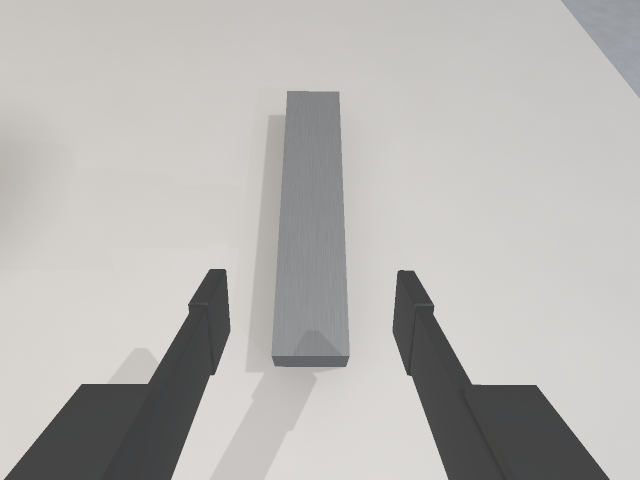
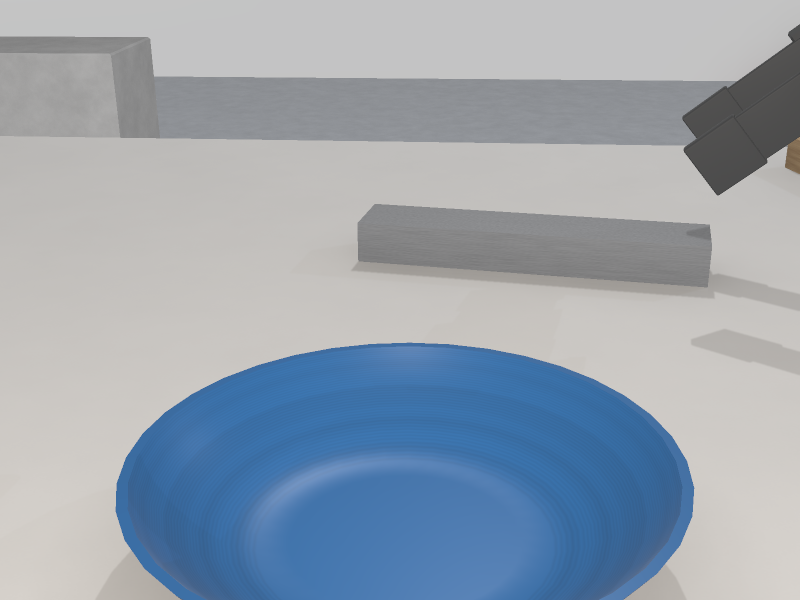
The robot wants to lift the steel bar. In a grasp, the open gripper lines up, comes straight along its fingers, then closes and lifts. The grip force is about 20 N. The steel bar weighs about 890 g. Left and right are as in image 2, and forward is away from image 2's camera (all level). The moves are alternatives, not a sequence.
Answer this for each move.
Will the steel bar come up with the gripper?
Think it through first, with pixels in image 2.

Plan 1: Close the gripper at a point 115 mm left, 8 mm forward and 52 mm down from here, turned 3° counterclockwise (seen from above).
Open fingertips: (437, 276) and (456, 236)
Their height above the table: 7 mm
Way in: a finger hits the steel bar at (525, 213).
Answer: No.

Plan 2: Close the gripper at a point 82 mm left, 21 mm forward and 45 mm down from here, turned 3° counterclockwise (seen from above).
Open fingertips: (507, 252) and (518, 215)
Their height above the table: 14 mm
Way in: clear.
The fingers overlap it by 23 mm from their tips.
Width at the pads: 34 mm
Once gripped, the pads press on it head-on.
Weight: about 890 g
Center of mass: (531, 243)
The pads can hold that.
Answer: Yes.
